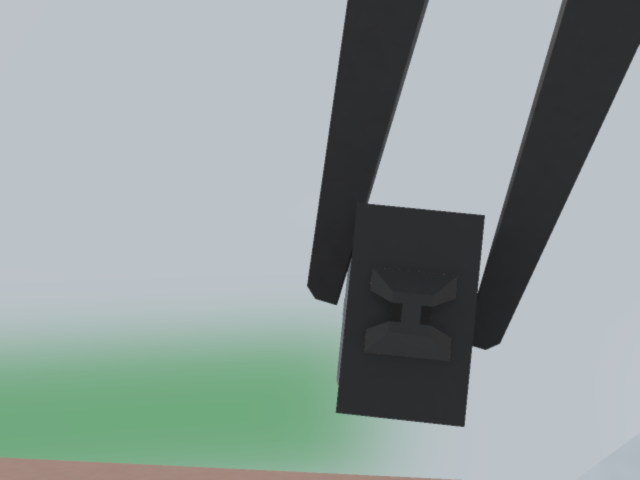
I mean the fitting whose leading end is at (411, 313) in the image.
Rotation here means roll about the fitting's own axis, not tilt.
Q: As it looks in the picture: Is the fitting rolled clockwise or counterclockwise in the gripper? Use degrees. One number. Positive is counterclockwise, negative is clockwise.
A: 11
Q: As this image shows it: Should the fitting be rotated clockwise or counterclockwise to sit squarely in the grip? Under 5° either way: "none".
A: Clockwise
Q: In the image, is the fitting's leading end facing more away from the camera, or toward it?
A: Toward
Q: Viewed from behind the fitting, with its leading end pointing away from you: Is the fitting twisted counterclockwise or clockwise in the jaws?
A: Clockwise
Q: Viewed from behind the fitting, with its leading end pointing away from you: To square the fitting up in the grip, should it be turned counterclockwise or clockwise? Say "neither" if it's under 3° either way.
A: Counterclockwise
